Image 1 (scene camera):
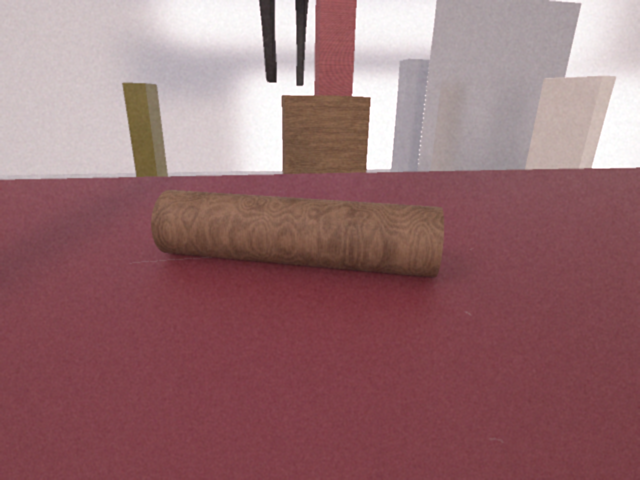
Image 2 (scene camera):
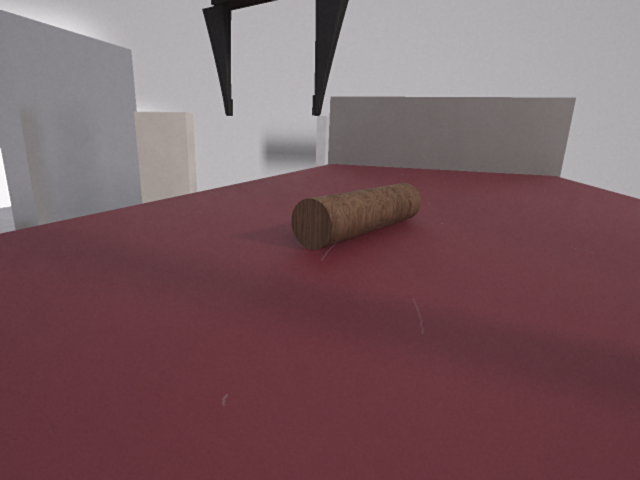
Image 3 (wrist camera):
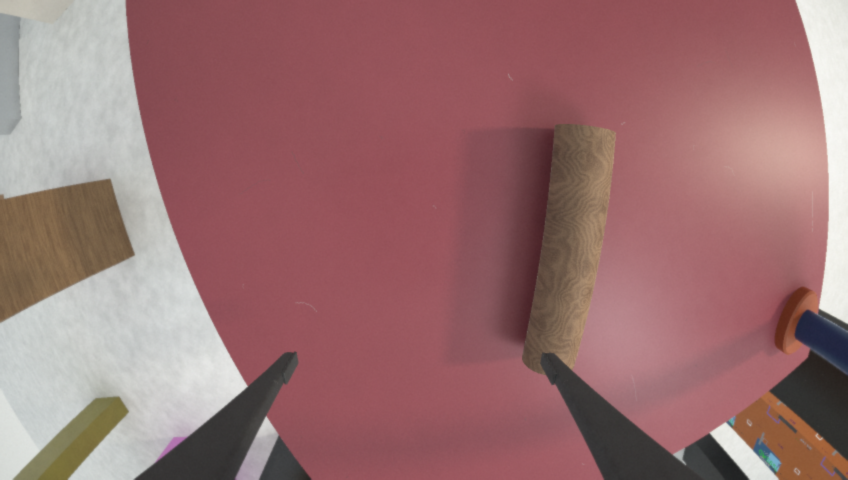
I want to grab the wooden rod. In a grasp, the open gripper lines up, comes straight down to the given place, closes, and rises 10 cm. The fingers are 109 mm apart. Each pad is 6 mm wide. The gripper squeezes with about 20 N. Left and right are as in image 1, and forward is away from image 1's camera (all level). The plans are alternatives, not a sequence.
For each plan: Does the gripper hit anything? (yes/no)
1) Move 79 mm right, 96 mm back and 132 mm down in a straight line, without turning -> yes
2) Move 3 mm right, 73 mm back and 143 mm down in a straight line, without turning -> yes
